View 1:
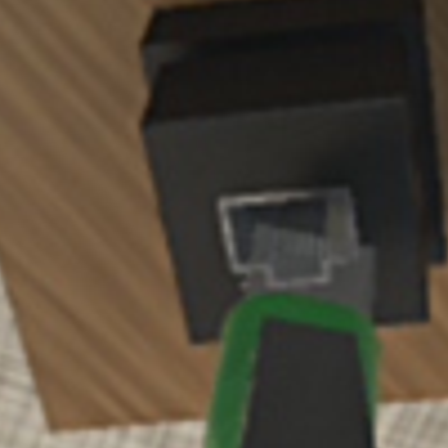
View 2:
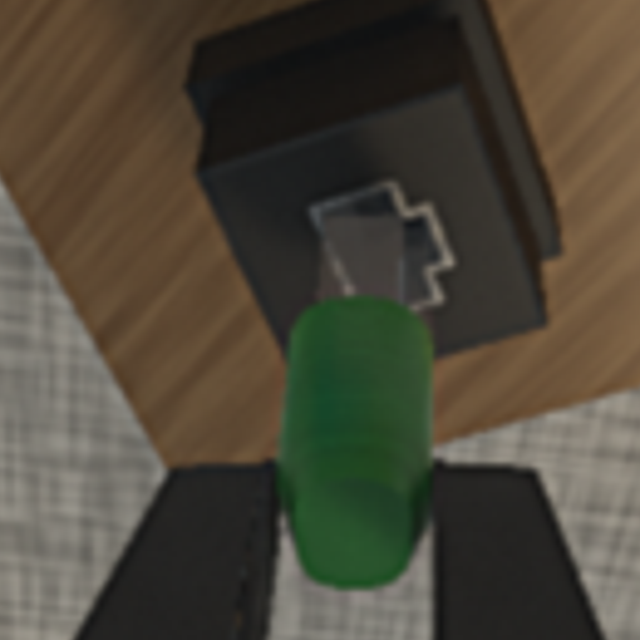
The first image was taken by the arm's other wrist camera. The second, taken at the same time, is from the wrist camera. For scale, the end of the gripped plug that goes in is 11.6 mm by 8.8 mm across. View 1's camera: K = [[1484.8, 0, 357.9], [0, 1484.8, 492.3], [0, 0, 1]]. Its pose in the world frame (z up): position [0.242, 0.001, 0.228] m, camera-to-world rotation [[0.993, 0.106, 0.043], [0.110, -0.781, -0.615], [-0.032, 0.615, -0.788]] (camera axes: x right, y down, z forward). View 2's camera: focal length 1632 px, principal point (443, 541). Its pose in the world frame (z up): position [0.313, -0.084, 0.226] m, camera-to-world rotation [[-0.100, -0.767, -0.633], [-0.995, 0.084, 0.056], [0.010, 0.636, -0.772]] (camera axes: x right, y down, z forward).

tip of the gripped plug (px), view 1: (309, 264)
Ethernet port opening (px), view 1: (289, 230)
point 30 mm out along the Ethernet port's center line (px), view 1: (266, 397)
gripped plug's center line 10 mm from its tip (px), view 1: (303, 318)
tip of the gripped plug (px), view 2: (366, 273)
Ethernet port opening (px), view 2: (377, 255)
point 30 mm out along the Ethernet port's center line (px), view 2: (369, 447)
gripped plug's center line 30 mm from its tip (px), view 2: (356, 480)
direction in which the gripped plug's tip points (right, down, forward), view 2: [-0.01, -0.64, 0.77]
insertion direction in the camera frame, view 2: [-0.01, -0.64, 0.77]
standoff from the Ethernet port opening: 7.3 mm
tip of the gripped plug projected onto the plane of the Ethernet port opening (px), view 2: (368, 232)
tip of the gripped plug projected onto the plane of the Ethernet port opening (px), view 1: (314, 228)
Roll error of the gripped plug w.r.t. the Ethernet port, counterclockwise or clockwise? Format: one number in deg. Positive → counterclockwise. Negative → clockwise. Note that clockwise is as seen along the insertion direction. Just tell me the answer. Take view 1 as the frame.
-19
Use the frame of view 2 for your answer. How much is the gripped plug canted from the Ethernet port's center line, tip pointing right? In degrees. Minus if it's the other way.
0
